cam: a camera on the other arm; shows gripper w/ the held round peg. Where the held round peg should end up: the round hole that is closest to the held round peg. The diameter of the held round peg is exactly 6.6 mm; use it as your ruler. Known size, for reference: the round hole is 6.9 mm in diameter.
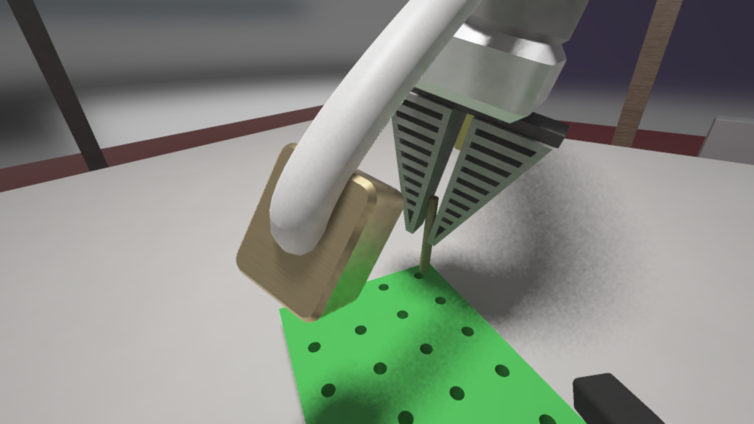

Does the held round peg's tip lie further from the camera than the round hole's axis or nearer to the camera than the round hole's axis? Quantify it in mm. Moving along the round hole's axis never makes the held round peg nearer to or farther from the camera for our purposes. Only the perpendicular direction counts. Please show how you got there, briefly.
Lower end at (423, 273), round hole at (418, 275)
Gap along the axis ≈ 3.6 mm
Pushed straight in, it lands at (423, 277)
Its miss has a component of 1.6 px nearer to the camera
Scale that way ≈ 0.94 px/mm
Offset = 1.6 / 0.94 = 1.7 mm
Answer: nearer, 1.7 mm
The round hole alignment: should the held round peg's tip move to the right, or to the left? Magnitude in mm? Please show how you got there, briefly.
Lower end at (423, 273), round hole at (418, 275)
Gap along the axis ≈ 3.6 mm
Pushed straight in, it lands at (423, 277)
Its miss has a component of 4.7 px to the right
Scale that way ≈ 1.47 px/mm
Offset = 4.7 / 1.47 = 3.2 mm
Answer: left, 3.2 mm
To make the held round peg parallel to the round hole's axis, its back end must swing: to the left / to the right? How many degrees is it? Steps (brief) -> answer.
Lower end at (423, 273)
50 mm back along its center line: (431, 208)
If it were straight, that would be at (426, 208)
The difference has a component of 5.3 px to the right
At about 1.67 px/mm, that's 5.3 / 1.67 = 3.2 mm
Its back end leans asin(3.2 / 50) = 4° that way, so its lower end points to the left
Answer: left, 4°
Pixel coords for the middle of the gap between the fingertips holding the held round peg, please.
(424, 232)
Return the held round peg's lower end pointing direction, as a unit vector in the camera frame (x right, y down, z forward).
[-0.03, 0.88, 0.48]
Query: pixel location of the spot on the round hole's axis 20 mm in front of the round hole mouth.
(419, 252)
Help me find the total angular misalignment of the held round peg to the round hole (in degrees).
4°
